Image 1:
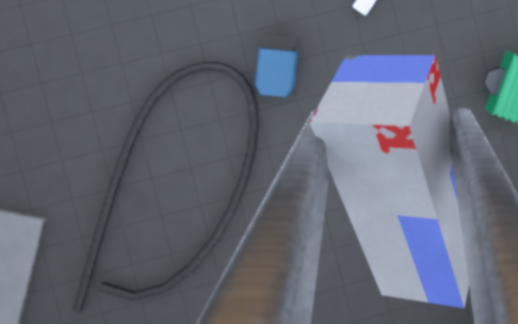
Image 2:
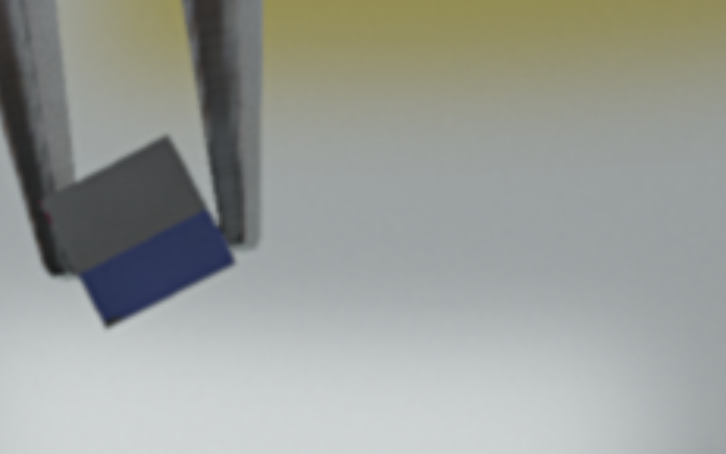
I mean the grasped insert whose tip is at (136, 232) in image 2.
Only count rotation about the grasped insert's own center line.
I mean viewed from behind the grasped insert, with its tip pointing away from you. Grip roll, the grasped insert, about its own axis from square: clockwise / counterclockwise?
Clockwise
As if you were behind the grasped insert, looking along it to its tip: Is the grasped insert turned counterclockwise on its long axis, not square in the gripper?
No
